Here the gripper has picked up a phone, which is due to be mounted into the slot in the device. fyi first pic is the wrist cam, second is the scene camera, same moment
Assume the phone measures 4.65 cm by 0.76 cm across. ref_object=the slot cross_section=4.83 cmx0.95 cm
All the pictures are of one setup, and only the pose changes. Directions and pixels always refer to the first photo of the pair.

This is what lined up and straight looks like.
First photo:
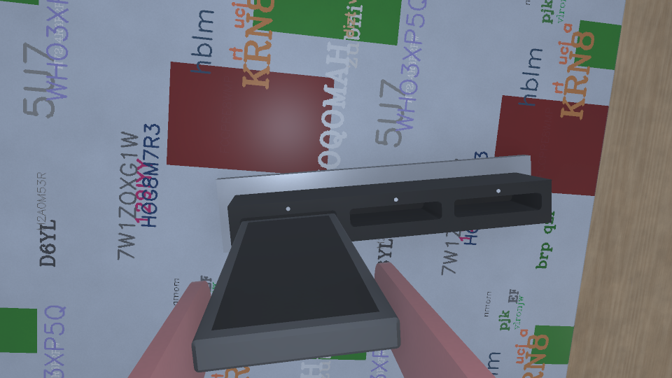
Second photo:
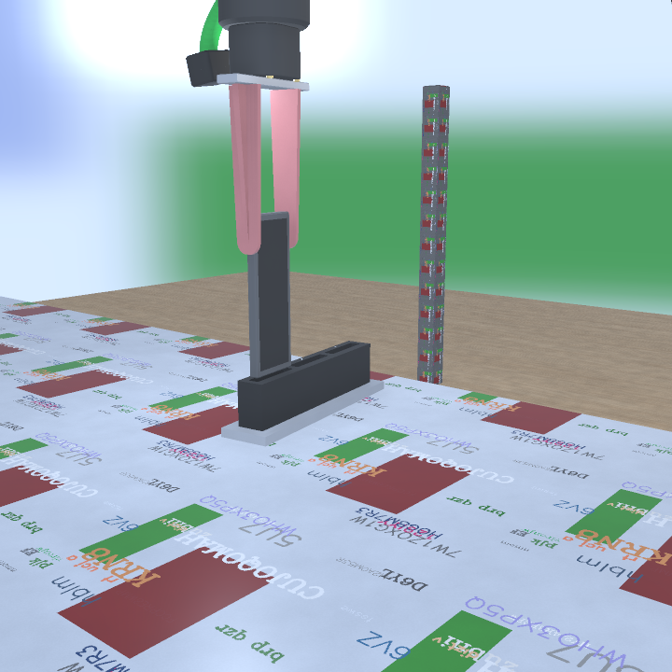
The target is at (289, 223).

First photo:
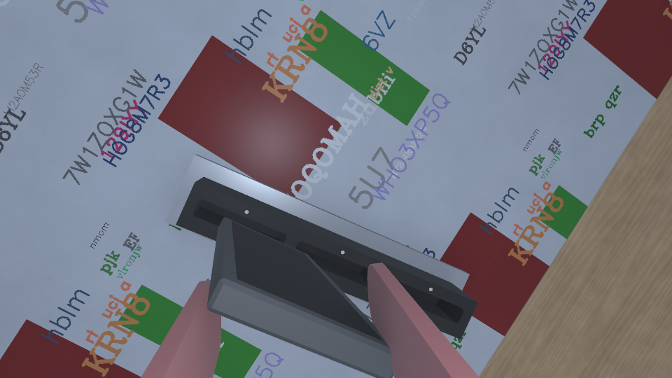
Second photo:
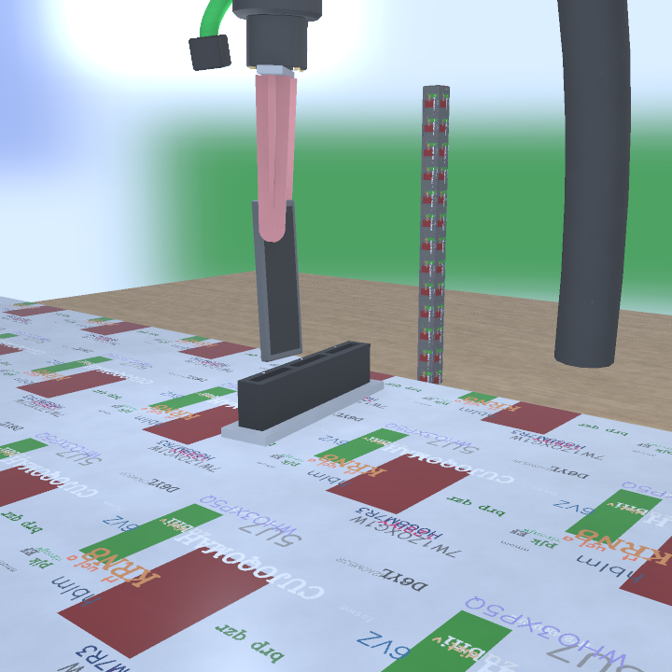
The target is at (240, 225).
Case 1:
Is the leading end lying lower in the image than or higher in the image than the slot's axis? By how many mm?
Lower, 7.2 mm
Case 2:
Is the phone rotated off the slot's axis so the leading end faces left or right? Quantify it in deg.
Left, 4°
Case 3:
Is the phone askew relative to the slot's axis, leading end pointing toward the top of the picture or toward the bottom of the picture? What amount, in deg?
Down, 3°
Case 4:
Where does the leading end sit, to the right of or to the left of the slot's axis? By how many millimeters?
Right, 11.7 mm
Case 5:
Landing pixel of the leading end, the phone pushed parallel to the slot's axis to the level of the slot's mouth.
(264, 238)

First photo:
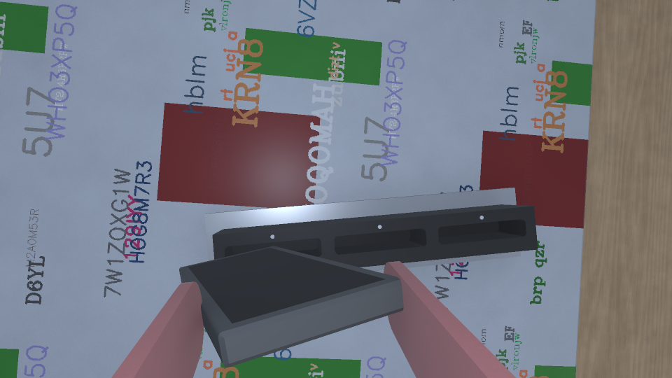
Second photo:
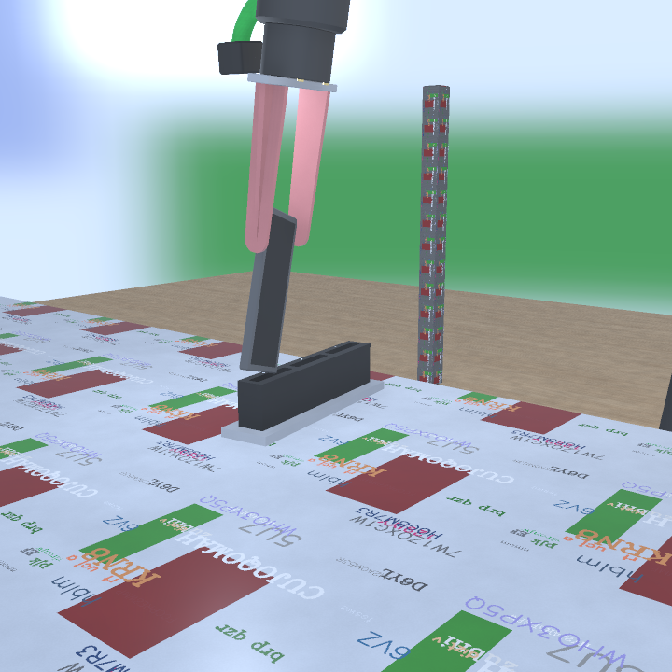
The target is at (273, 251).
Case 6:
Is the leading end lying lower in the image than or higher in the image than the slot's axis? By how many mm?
Lower, 4.7 mm
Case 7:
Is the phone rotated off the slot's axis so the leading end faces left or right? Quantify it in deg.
Left, 17°
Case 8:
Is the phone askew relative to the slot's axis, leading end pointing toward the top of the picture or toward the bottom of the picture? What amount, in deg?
Down, 2°
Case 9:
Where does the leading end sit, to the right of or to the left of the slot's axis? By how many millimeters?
Left, 20.7 mm
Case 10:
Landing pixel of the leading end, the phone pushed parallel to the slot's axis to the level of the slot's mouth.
(231, 261)

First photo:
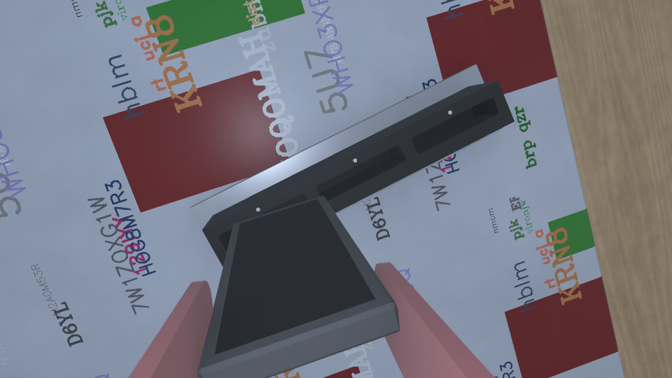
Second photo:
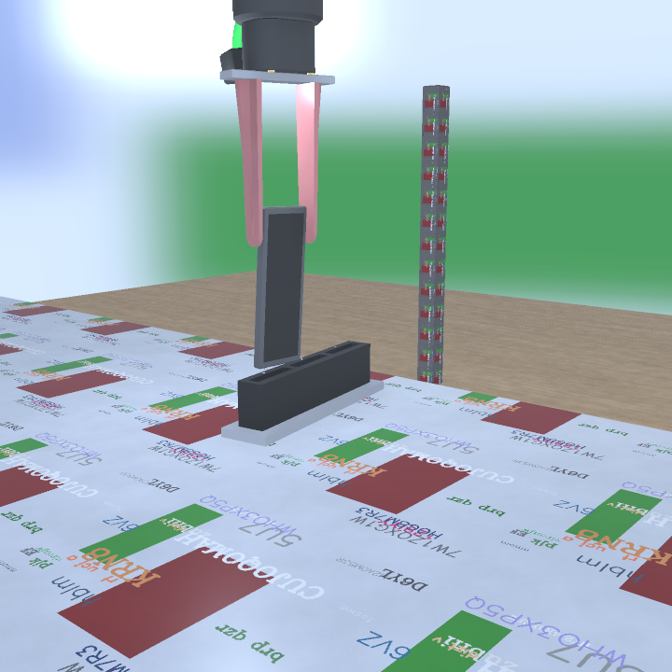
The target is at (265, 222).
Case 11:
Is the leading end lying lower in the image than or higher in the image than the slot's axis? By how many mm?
Higher, 4.5 mm
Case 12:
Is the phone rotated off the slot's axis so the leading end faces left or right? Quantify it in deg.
Left, 2°
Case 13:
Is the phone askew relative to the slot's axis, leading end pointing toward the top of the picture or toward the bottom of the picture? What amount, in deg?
Up, 2°
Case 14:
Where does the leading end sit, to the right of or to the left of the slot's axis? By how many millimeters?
Right, 8.0 mm
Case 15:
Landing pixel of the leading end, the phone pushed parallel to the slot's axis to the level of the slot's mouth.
(280, 213)
